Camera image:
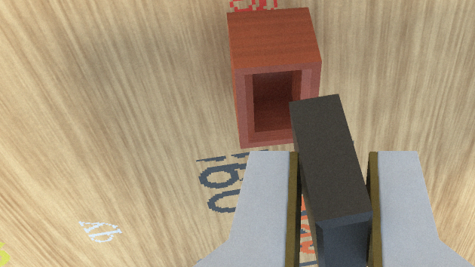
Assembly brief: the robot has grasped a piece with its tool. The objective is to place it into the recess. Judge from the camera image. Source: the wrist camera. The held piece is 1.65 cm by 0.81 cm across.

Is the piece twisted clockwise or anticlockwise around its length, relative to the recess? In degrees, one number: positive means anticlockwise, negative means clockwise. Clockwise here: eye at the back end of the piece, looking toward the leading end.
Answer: 5
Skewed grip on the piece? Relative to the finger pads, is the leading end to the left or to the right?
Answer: left
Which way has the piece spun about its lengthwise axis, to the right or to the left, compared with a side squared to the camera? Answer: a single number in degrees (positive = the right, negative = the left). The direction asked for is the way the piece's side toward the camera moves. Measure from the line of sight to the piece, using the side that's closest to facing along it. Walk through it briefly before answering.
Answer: Across its leading end, its midline runs from (296, 129) to (333, 123)
Square to the camera, that would run from (296, 131) to (332, 122)
So it's rolled about 6° to the right
=> 6
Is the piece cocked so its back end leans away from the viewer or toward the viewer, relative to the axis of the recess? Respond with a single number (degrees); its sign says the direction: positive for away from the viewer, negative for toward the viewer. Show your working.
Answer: If it were straight, the piece would be seen about 54° from end-on
It's seen about 51° from end-on
Its back end leans 54 - 51 = 3° toward the viewer, so its leading end points away from the viewer
=> -3
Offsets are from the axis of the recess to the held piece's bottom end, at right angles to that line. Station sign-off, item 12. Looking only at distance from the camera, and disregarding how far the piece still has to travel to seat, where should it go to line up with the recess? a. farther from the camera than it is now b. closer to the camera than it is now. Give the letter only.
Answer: a
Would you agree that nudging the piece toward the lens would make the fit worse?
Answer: Yes
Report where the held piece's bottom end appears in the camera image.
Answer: (314, 126)
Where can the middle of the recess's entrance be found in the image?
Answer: (278, 108)
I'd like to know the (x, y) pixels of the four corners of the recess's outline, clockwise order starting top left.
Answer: (253, 79), (303, 75), (299, 133), (255, 138)
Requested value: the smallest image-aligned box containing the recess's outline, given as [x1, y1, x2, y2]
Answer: [253, 75, 303, 138]
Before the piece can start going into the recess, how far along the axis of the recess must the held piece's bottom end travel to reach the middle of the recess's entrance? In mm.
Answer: 9.8 mm
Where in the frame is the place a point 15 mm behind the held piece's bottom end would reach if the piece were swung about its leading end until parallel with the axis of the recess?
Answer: (331, 201)
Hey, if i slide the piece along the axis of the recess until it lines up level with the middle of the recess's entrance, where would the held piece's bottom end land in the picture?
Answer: (305, 83)
